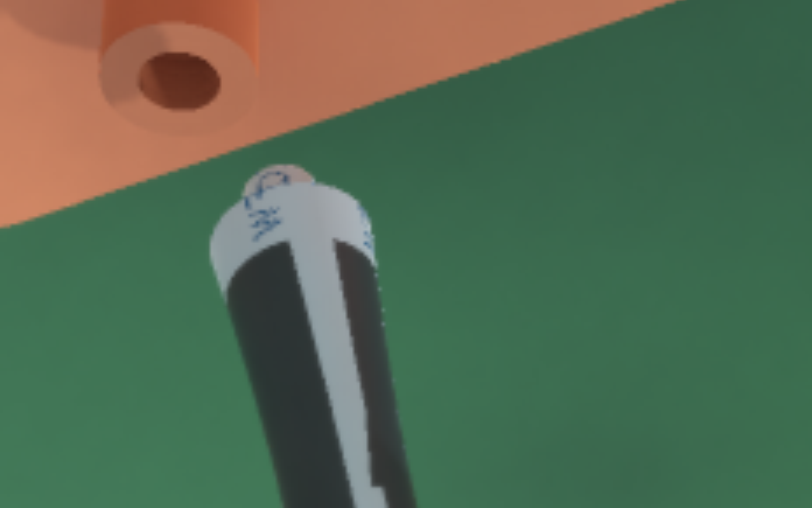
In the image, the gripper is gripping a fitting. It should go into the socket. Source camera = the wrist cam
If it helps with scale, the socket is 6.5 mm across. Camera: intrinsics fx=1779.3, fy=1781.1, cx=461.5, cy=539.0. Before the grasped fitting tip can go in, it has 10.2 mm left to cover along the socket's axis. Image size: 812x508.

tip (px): (279, 190)
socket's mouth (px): (179, 82)
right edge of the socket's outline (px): (220, 84)
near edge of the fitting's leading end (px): (280, 163)
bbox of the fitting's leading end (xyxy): [243, 163, 315, 217]
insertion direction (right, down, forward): [-0.05, -0.87, 0.50]
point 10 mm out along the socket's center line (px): (175, 178)
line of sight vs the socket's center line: 46°
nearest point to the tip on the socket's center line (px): (175, 180)
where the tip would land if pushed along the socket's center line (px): (279, 93)
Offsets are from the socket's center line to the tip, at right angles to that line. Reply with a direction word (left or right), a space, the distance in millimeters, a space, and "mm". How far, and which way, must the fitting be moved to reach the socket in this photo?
left 7.9 mm
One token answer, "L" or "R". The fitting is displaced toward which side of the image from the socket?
R
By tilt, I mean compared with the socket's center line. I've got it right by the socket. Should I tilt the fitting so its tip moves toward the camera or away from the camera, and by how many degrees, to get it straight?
Tip toward the camera, 5°
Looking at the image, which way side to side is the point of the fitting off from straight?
Left
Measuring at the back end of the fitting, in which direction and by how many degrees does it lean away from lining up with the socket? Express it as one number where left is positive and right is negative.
-9°
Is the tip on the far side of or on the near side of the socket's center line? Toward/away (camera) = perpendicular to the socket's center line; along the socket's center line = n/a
far side
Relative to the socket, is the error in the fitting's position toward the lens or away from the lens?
Away from the lens
